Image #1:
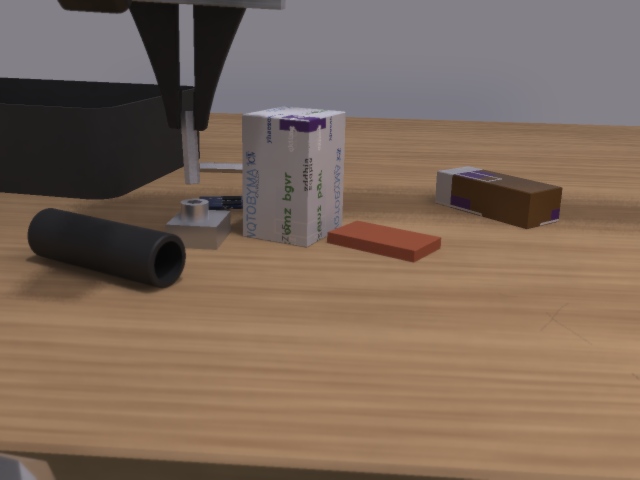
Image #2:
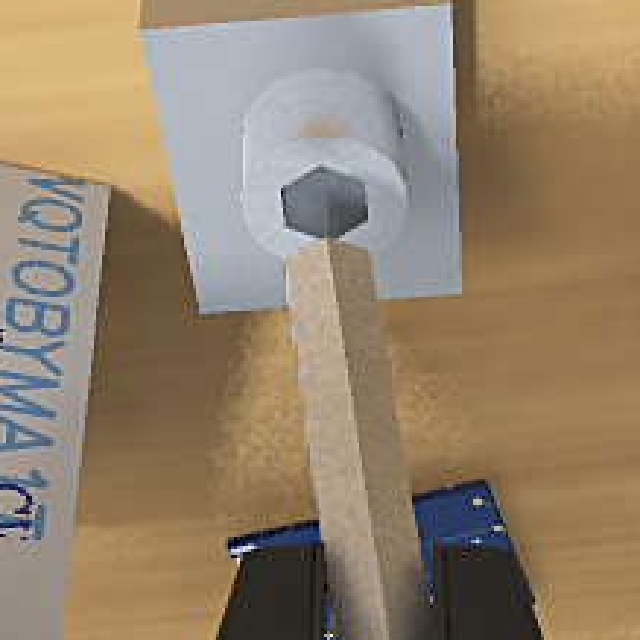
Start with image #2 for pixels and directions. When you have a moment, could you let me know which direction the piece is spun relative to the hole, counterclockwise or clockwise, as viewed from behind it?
Clockwise
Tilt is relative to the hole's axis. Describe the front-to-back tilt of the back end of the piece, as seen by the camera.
Leaning away from the camera
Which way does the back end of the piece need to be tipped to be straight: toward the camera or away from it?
The back end needs to be tipped toward the camera.
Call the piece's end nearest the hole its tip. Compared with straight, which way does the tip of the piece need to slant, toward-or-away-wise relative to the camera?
Away from the camera
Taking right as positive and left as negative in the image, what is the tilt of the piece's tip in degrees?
-6°
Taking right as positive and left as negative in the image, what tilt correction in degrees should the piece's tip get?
6°
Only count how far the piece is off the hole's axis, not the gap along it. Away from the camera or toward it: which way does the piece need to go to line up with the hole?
away
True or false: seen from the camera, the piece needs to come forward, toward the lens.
False
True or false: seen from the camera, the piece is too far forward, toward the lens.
True
